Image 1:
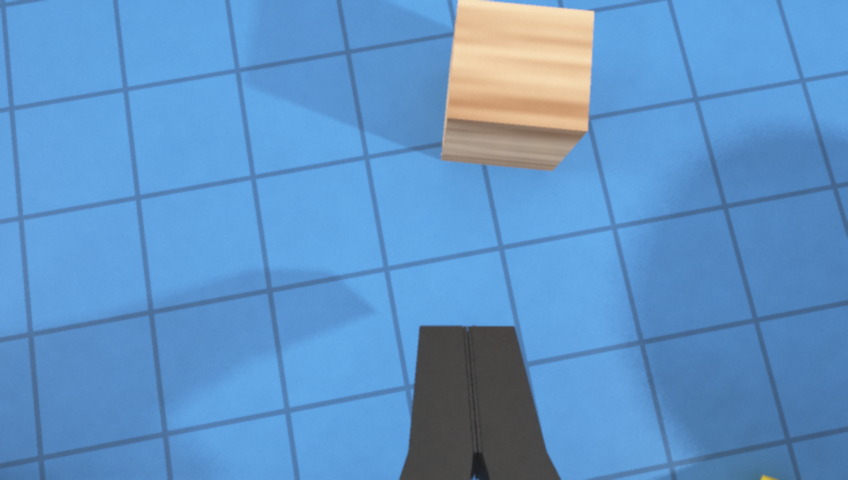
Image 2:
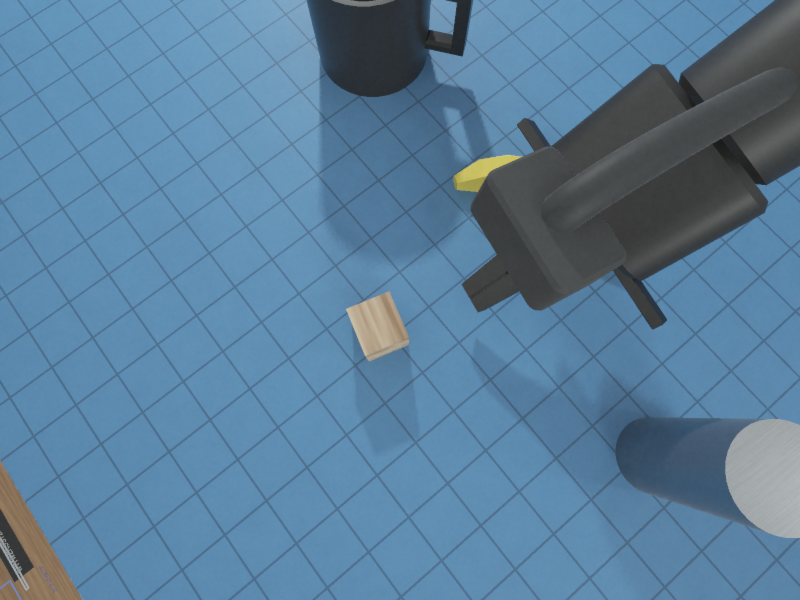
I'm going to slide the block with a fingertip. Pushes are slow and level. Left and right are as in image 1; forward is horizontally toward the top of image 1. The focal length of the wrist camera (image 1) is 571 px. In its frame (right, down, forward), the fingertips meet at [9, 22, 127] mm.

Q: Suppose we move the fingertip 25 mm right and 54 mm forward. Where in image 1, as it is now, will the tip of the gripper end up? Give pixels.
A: [566, 107]

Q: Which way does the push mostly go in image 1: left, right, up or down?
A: up

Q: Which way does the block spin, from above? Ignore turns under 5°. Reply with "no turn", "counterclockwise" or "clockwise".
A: counterclockwise

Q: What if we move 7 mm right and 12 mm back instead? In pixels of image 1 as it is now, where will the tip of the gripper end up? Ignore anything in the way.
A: [499, 397]

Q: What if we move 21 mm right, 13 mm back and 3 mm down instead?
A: [560, 399]

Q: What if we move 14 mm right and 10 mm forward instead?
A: [525, 295]
